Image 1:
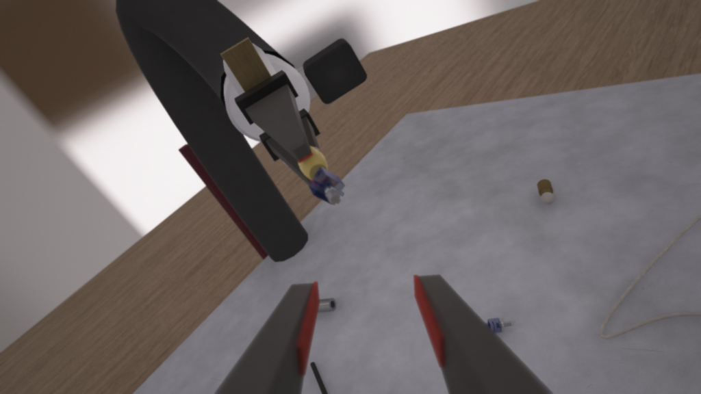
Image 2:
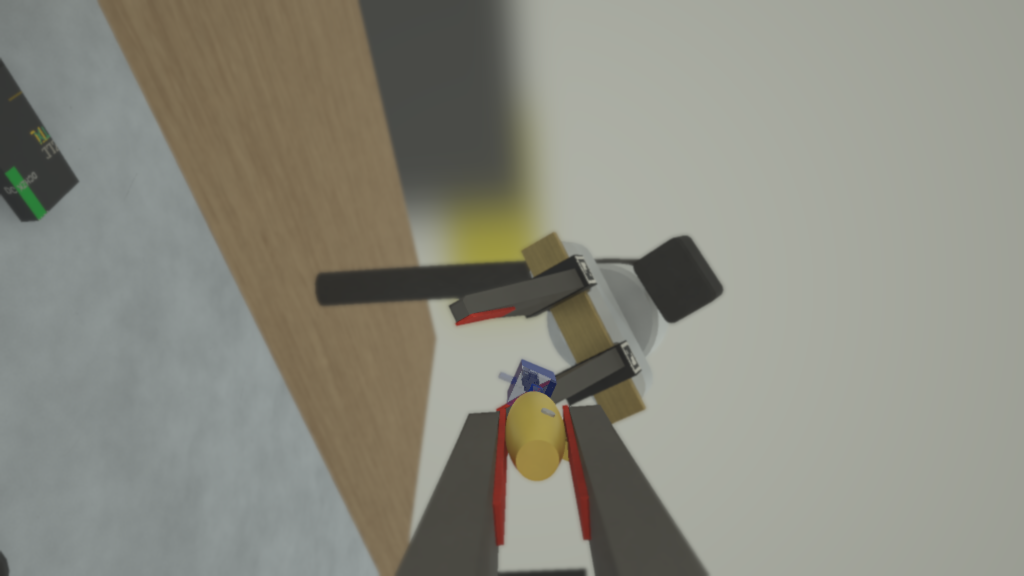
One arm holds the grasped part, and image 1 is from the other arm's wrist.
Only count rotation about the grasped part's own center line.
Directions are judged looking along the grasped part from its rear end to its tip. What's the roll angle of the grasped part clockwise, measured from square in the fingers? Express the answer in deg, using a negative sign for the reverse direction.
27

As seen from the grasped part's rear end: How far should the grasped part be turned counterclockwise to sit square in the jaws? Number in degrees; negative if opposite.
27
